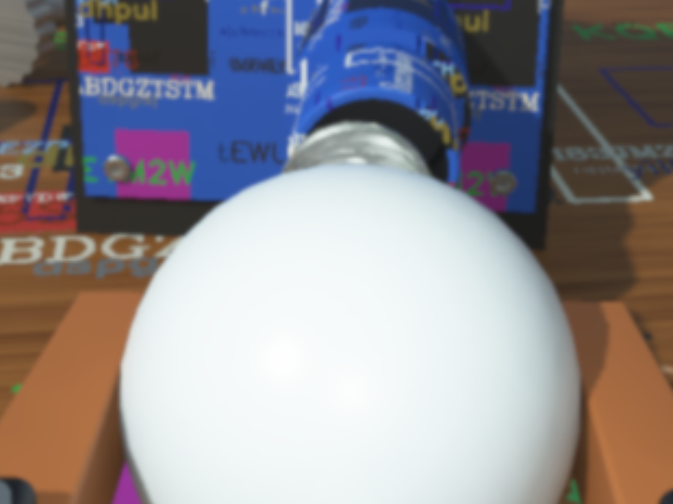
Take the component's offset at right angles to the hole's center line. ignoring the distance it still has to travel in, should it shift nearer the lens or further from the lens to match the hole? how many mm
further from the lens, 3 mm
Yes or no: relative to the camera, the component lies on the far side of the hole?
No
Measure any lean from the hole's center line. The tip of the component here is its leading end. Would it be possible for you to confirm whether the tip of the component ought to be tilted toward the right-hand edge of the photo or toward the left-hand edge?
It ought to be tilted toward the right-hand edge.
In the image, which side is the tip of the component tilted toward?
Left
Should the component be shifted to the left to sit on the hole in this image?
No
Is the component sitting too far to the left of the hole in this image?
Yes
